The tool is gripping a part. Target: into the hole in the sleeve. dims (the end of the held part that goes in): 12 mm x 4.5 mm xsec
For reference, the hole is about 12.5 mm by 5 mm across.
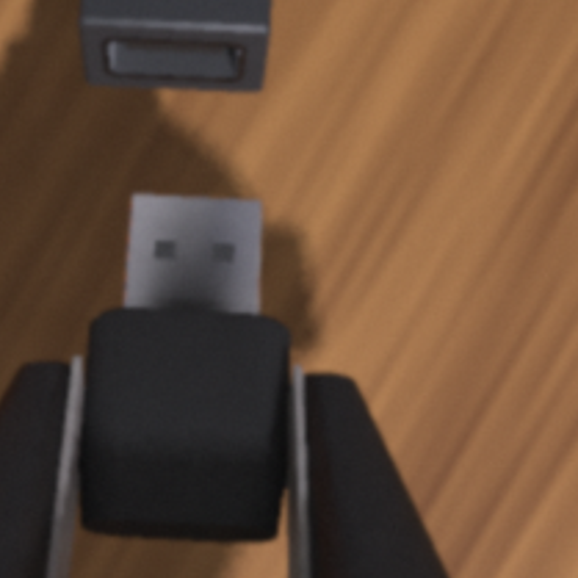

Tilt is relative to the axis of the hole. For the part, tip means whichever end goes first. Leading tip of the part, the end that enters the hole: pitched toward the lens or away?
Away

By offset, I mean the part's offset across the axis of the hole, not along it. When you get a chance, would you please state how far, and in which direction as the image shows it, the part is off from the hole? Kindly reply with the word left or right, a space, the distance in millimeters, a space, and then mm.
right 3.0 mm
